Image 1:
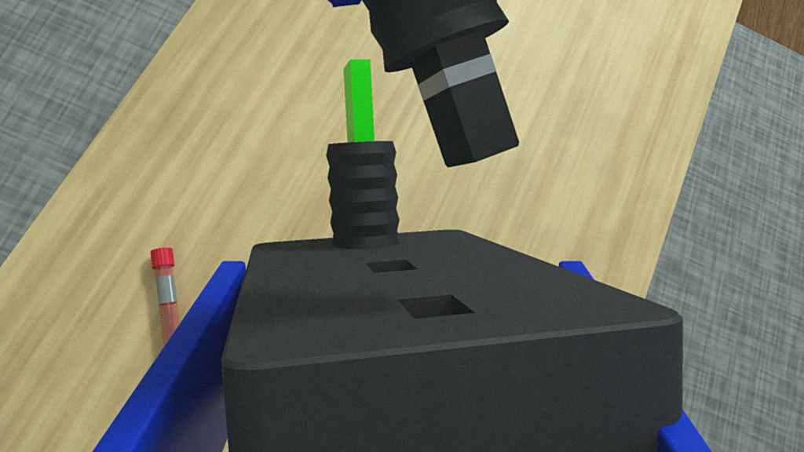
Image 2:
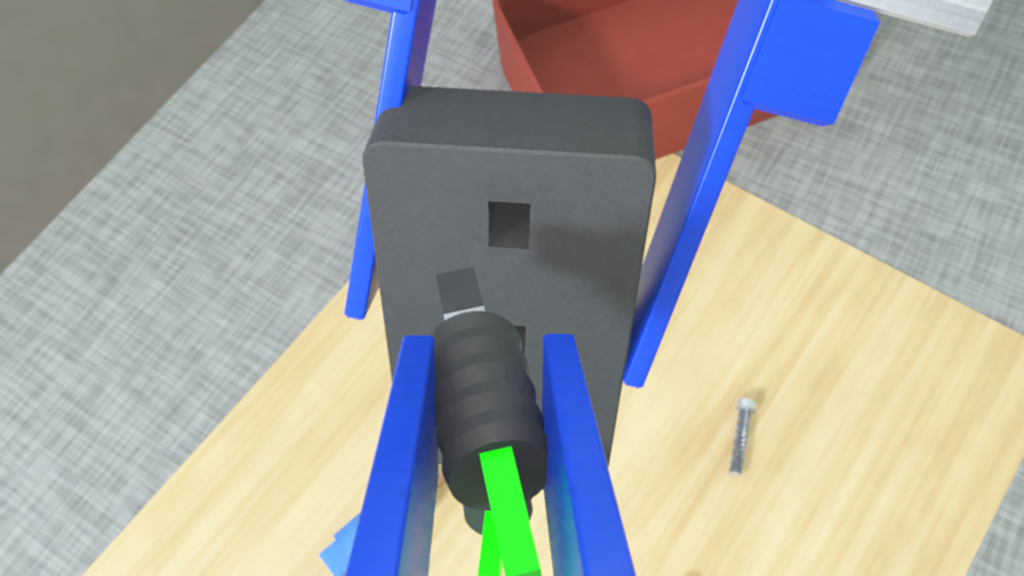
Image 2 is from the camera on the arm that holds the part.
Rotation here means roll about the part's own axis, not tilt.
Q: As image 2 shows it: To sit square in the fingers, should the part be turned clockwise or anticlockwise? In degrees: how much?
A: 6° clockwise
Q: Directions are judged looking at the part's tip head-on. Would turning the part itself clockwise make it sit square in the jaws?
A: No
